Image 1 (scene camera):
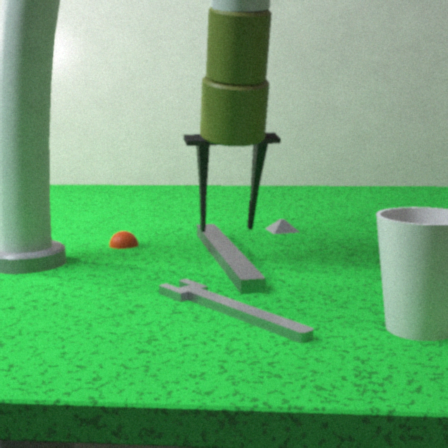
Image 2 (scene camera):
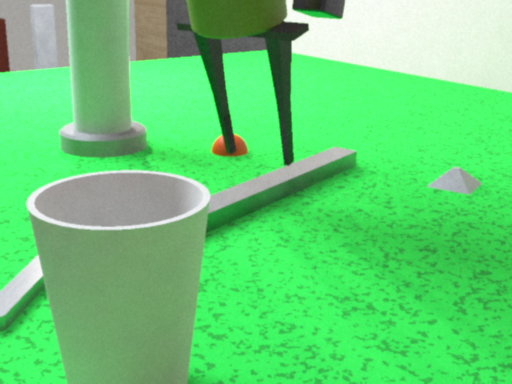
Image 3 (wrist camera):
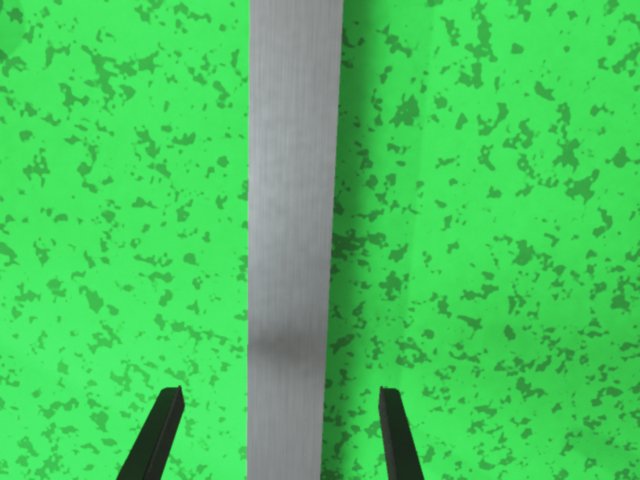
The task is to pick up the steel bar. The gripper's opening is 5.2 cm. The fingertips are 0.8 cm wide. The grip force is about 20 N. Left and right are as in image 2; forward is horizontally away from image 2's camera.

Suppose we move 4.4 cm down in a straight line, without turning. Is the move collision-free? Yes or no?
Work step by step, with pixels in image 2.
Path of the gripper's tip: [259, 157] to [258, 207]
Height above the table: 3.8 cm to -0.6 cm
After 3.8 cm, a finger hits the table at [282, 209].
Answer: No
